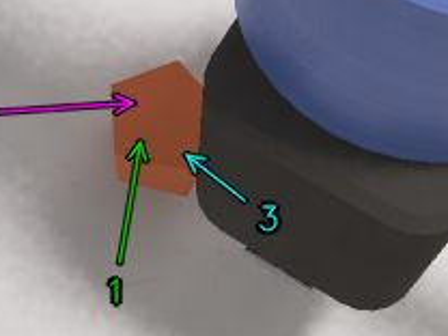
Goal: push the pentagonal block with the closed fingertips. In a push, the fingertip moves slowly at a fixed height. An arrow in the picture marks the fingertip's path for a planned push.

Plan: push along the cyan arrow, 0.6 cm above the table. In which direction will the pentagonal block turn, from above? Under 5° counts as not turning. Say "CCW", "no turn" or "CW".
no turn
